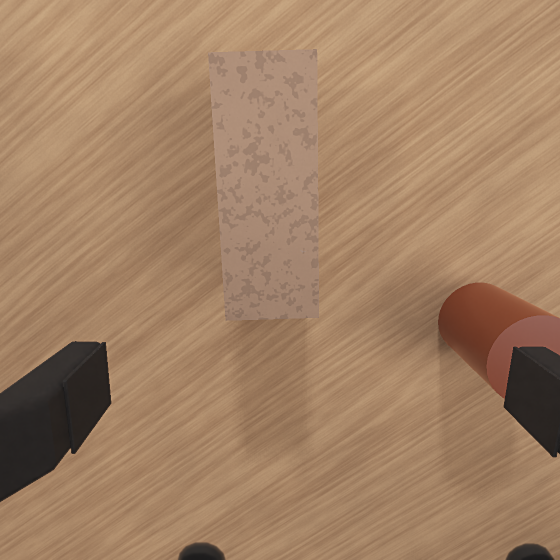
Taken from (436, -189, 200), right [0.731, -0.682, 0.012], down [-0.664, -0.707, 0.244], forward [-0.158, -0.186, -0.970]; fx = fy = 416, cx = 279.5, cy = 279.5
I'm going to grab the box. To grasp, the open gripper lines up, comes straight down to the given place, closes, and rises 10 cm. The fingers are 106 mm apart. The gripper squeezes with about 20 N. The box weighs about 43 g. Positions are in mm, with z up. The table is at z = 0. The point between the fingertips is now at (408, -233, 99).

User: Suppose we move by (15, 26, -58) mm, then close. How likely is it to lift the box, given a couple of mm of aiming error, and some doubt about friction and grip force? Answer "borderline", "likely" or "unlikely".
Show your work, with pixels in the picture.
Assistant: Open fingertips: (142, 232) and (418, 236)
Their height above the table: 41 mm
Way in: clear.
The fingers overlap it by 20 mm from their tips.
Width at the pads: 34 mm
Once gripped, the pads press on it head-on.
Weight: about 43 g
Center of mass: (269, 191), 15 mm horizontally from the middle of where it's gripped
The pads can hold that.
Answer: likely

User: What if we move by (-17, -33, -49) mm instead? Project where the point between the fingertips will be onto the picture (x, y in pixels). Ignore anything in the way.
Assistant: (324, 399)

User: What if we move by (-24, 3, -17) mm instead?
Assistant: (241, 390)

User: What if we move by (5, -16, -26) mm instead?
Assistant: (346, 360)
